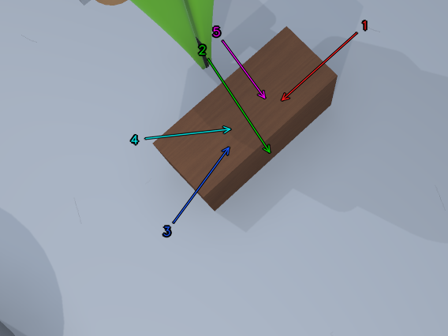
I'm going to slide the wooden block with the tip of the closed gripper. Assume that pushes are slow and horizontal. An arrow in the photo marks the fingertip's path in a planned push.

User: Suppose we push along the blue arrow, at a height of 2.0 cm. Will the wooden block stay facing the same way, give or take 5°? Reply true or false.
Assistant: true
